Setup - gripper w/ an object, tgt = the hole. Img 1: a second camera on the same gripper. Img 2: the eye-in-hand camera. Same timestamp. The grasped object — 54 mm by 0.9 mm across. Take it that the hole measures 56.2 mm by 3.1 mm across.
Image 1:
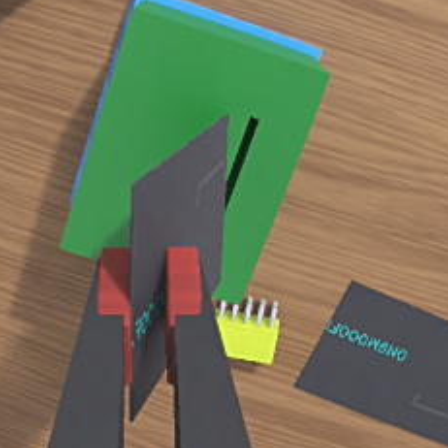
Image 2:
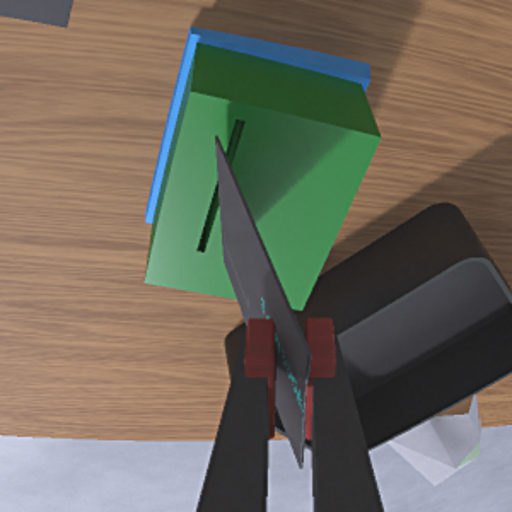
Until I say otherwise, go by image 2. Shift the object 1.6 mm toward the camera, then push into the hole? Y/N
No. Swing the object's back end 14° left and 2° toward the camera, pivoting on its tip. Turn it 17° clockwise, as seen from its back end. Then make that move, and push it straight in.
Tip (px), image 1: (223, 200)
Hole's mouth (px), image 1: (224, 199)
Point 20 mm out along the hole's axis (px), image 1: (226, 222)
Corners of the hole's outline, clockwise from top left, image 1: (250, 116), (259, 119), (200, 276), (191, 274)
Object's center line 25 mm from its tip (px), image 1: (204, 224)
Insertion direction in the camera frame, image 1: [0.08, -0.28, 0.96]
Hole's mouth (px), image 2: (218, 190)
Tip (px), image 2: (220, 203)
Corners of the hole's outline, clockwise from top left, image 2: (236, 119), (245, 121), (204, 252), (196, 251)
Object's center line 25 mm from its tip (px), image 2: (239, 253)
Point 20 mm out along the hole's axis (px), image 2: (218, 228)
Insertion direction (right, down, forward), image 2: [-0.08, -0.64, 0.76]
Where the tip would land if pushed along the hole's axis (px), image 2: (220, 194)
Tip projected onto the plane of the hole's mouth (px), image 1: (223, 194)
